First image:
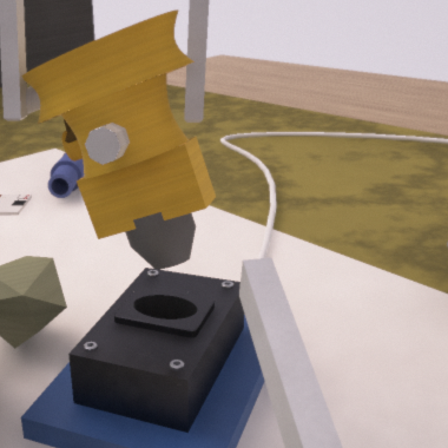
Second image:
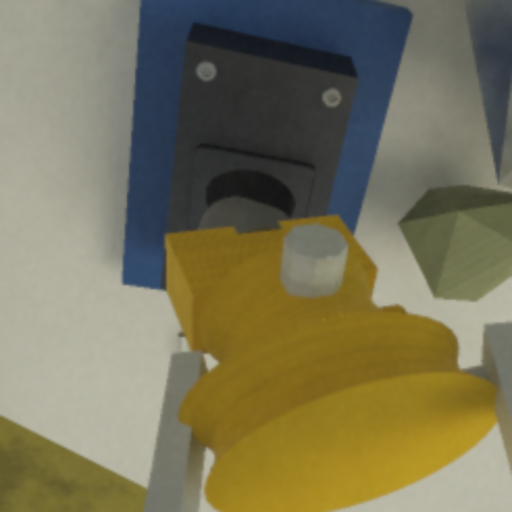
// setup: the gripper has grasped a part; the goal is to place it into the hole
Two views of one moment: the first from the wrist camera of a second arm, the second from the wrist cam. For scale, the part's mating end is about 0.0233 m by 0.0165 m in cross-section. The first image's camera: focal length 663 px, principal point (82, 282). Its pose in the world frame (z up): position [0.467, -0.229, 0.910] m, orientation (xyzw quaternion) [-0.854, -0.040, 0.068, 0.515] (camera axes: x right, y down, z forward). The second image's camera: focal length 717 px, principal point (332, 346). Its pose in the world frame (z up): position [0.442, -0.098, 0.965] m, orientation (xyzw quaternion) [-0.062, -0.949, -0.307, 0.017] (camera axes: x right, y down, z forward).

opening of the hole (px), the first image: (164, 306)
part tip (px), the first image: (172, 263)
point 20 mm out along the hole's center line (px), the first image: (163, 256)
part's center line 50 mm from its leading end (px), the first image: (121, 118)
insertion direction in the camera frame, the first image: [0.07, 0.88, 0.46]
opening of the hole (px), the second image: (250, 200)
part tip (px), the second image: (231, 214)
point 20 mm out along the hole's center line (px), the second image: (248, 236)
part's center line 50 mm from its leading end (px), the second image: (312, 355)
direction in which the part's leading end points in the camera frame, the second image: [-0.39, -0.65, 0.65]
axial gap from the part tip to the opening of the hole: 20.4 mm
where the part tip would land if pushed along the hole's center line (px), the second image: (234, 179)
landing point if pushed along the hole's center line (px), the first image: (172, 315)
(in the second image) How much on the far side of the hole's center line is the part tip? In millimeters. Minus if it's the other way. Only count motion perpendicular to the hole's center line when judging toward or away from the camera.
-5.3
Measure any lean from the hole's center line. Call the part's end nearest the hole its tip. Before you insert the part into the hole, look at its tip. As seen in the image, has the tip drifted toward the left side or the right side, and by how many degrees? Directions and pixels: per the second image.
The left side, 20 degrees
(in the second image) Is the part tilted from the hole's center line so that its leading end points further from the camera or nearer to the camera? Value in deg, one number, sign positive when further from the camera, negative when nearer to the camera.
-6
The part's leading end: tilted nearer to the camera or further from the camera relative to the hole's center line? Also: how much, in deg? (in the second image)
nearer, 6°
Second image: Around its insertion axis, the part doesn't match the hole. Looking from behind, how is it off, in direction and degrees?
Counter-clockwise by 7°
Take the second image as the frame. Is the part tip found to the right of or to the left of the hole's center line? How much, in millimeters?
left, 4.4 mm
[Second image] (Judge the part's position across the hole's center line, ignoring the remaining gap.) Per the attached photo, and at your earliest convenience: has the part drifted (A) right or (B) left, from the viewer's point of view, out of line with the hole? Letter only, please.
B
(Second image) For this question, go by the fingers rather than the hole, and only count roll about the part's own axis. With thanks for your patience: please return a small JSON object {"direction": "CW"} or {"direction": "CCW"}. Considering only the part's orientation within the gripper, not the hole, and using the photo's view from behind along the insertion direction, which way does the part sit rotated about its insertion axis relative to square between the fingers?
{"direction": "CW"}
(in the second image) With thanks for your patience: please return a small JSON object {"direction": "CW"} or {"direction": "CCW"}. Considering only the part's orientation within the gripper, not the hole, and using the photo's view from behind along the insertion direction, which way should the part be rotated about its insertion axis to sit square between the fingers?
{"direction": "CCW"}
